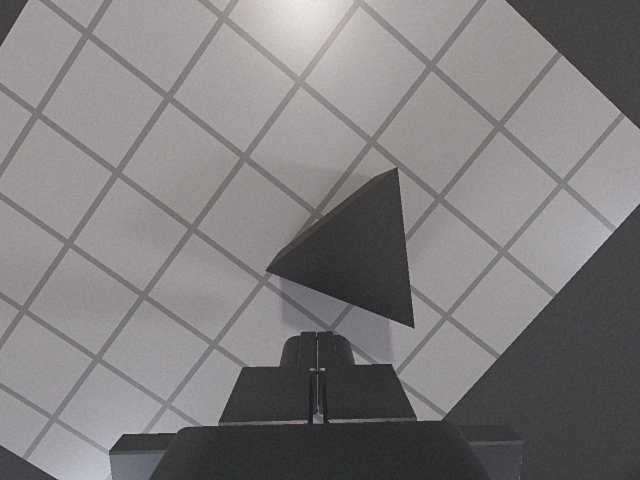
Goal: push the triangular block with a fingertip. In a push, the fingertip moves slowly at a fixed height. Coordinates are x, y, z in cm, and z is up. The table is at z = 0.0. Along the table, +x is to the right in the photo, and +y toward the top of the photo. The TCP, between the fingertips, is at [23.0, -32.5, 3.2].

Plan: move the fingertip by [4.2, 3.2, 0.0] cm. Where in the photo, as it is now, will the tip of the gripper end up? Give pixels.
[412, 281]

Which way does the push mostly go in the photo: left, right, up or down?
right

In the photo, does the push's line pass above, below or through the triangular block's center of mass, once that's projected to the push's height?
Below it

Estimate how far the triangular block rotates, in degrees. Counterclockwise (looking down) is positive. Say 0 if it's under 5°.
39

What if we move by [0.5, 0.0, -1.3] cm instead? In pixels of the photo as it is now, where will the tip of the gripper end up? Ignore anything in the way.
[326, 336]

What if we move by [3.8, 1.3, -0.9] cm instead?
[394, 314]
